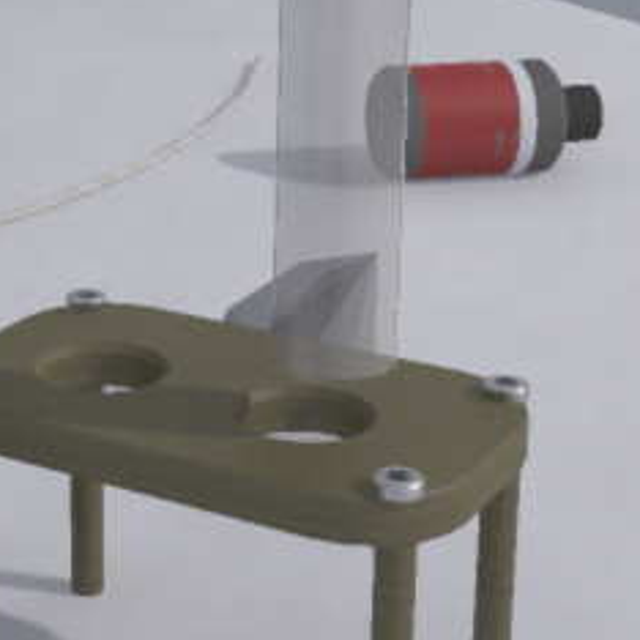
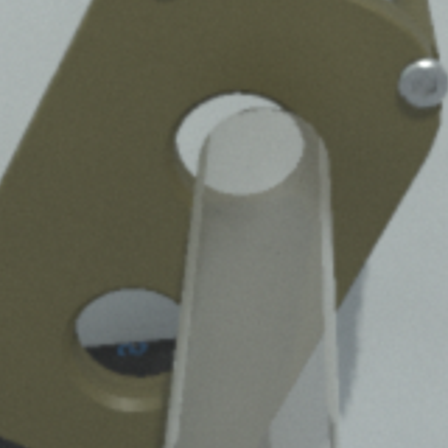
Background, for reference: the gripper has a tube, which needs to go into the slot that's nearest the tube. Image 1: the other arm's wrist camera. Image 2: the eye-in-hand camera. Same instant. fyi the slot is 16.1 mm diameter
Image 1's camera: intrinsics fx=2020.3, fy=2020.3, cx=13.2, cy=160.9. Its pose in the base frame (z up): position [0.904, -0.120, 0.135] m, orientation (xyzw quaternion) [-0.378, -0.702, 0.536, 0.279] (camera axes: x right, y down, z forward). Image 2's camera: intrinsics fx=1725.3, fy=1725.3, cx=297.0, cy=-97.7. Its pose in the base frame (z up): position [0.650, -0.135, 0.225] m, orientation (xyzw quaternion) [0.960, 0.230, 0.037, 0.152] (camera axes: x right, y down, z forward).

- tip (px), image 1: (333, 363)
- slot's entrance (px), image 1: (303, 412)
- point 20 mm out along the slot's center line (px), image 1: (308, 262)
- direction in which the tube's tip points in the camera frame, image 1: [0.01, 0.96, 0.27]
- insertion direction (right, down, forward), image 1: [0.01, 0.96, 0.27]
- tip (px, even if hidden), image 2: (263, 163)
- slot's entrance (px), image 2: (239, 158)
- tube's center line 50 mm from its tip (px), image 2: (254, 416)
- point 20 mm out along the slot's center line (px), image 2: (233, 239)
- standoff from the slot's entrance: 8 mm
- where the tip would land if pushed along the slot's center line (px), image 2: (264, 133)
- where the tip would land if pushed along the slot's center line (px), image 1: (331, 423)
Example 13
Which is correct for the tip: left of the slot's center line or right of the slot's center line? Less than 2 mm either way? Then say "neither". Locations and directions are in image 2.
right
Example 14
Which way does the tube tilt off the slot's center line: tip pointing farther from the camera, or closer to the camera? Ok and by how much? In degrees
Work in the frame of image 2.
0.0°
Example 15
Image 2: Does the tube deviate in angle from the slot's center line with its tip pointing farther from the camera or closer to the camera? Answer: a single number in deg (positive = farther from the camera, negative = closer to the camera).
0.0
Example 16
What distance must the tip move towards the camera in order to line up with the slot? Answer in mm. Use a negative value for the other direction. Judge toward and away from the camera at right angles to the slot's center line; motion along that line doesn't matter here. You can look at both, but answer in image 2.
-4
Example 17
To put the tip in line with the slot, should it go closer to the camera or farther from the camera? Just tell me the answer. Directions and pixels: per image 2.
farther
